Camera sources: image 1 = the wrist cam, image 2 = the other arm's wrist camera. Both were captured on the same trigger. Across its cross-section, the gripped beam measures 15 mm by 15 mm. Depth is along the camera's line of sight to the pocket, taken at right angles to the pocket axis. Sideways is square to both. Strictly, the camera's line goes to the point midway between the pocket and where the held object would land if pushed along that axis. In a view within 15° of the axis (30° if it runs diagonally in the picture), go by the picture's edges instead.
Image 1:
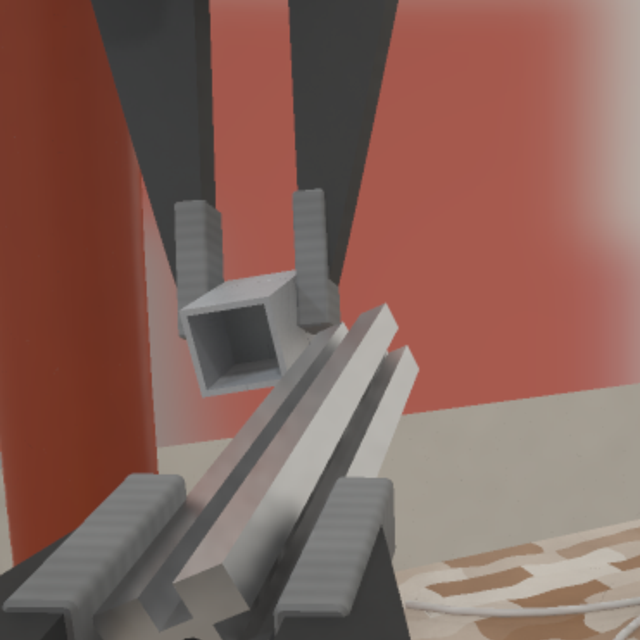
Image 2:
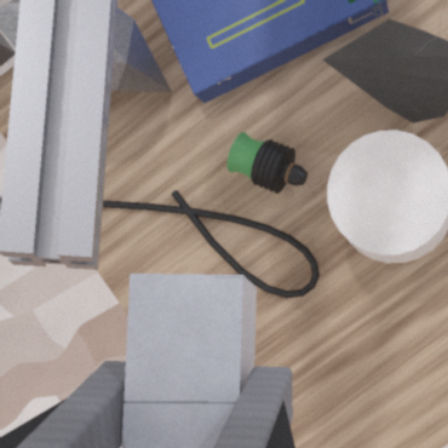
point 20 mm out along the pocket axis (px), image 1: (203, 375)
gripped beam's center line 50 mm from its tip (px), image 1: (314, 443)
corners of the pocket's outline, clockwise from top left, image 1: (186, 316), (263, 303), (282, 378), (206, 390)
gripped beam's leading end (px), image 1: (369, 350)
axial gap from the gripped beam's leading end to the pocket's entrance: 3.8 mm
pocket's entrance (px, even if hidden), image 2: (198, 281)
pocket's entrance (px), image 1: (235, 347)
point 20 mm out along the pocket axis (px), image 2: (202, 172)
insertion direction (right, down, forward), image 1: [-0.01, -0.28, 0.96]
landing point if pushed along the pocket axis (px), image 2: (50, 281)
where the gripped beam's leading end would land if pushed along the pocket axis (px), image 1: (372, 346)
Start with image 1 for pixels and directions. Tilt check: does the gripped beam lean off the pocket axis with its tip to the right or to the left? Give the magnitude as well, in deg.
0°
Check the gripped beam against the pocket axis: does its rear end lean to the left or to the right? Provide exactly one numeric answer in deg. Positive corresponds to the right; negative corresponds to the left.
0
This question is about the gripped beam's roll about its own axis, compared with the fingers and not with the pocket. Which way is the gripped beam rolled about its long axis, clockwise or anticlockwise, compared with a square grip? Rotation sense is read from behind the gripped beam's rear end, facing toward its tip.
anticlockwise
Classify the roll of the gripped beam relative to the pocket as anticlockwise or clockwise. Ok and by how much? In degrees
anticlockwise, 15°
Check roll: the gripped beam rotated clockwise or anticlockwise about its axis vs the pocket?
anticlockwise
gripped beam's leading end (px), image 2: (51, 261)
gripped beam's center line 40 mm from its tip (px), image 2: (68, 56)
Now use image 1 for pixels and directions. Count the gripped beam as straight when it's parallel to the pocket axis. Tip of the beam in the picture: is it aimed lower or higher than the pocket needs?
higher
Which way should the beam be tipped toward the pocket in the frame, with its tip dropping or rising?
dropping
